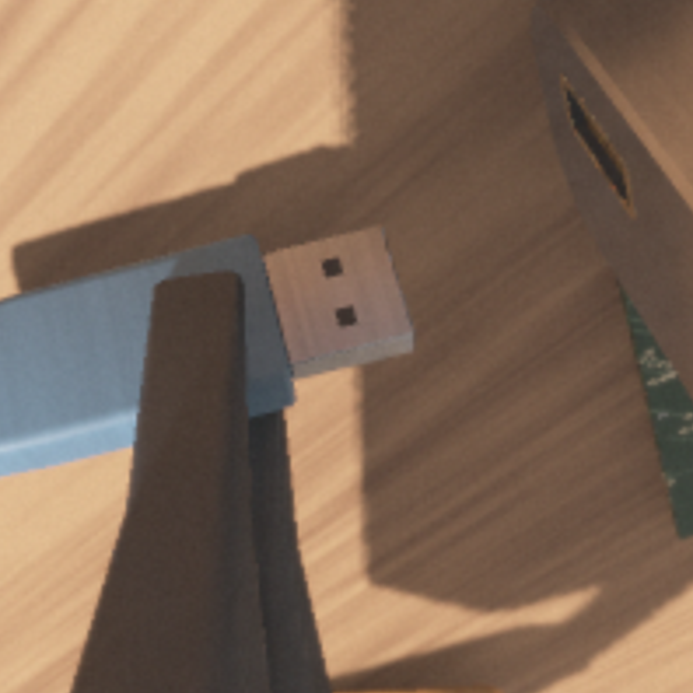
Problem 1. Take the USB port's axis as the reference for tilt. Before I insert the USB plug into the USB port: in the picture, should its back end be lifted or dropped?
Dropped

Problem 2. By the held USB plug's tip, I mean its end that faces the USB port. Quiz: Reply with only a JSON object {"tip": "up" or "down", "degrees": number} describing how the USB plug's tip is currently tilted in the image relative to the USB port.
{"tip": "down", "degrees": 8}

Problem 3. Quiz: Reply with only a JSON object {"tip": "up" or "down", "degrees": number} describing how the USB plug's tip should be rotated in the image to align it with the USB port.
{"tip": "up", "degrees": 8}

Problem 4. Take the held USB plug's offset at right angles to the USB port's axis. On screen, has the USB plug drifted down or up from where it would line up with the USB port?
Down

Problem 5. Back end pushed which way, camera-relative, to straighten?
Away from the camera.

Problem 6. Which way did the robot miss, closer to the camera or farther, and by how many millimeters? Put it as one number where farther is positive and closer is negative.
+6 mm

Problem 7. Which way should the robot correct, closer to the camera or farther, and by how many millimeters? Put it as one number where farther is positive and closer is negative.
-6 mm

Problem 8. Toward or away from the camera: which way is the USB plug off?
Away from the camera
